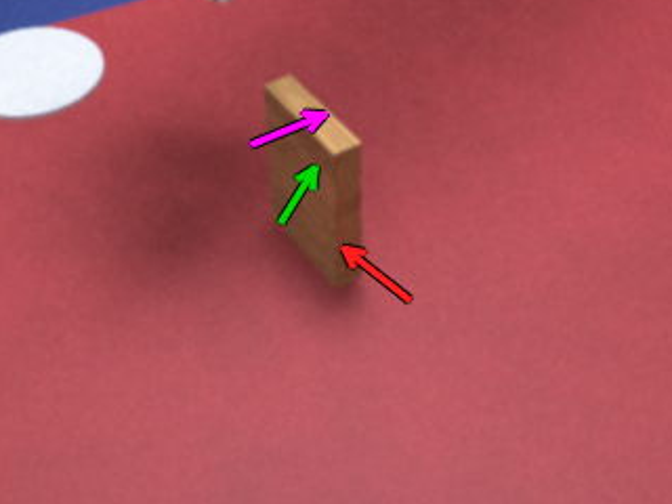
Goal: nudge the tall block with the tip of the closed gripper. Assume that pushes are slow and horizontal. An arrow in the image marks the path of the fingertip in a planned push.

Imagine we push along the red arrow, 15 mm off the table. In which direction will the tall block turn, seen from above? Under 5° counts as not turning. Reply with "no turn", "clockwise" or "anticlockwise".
no turn
